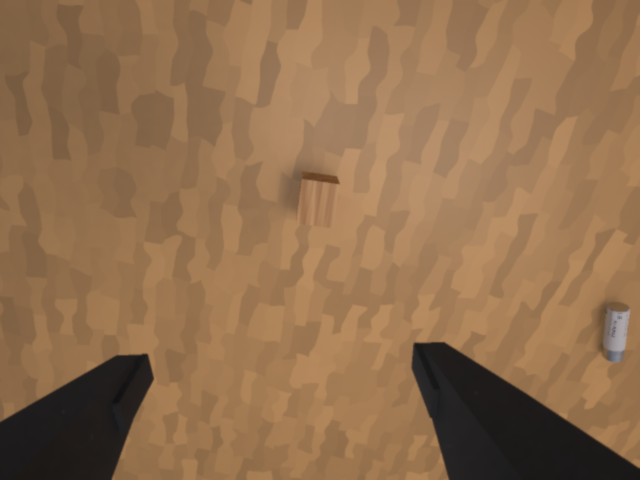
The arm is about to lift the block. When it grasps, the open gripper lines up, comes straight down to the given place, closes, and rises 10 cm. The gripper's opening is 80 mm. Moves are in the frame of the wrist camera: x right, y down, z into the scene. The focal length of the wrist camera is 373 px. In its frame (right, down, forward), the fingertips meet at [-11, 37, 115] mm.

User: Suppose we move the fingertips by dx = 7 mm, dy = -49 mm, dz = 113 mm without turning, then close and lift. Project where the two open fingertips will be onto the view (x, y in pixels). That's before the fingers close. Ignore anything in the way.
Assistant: [246, 222] and [377, 218]

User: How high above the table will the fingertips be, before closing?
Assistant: 33 mm

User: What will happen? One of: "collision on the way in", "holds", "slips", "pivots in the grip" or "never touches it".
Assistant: never touches it

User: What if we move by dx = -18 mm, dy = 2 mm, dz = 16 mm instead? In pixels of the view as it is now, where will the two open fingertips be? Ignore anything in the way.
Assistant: [121, 356] and [349, 347]

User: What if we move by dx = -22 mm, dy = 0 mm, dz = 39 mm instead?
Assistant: [139, 333] and [334, 326]
